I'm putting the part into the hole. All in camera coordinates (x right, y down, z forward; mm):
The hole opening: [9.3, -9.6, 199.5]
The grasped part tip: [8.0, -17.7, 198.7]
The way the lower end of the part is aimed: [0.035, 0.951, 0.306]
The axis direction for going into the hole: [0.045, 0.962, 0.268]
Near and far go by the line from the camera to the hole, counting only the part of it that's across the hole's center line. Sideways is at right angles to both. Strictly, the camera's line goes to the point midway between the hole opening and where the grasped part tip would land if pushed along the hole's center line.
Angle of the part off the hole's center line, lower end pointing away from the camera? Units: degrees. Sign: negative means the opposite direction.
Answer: 2
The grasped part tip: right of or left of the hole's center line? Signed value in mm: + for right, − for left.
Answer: -1.0
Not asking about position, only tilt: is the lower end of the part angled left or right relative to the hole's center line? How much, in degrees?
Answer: 1 degree left
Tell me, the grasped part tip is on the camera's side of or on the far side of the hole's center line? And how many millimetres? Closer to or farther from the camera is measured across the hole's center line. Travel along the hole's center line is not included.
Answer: 1.4 mm to the far side
